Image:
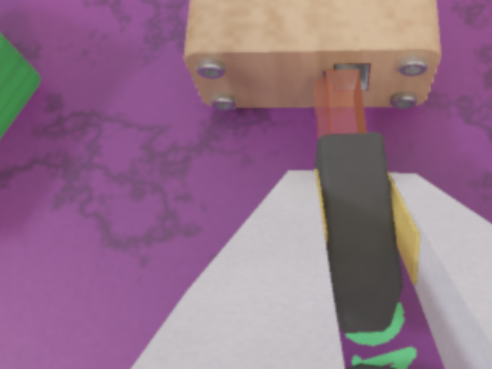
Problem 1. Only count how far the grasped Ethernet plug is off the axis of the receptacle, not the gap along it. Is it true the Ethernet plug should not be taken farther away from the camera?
No
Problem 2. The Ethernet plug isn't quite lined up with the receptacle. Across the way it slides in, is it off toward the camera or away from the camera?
toward
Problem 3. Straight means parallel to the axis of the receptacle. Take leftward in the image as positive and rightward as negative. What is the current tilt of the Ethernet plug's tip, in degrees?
5°
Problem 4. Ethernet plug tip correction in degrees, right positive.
5
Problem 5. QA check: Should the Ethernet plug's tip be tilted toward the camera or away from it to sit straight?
The tip should be tilted 2° toward the camera.
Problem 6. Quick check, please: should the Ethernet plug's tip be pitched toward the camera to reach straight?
Yes
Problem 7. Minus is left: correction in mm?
2.4 mm
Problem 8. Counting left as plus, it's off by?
2.4 mm
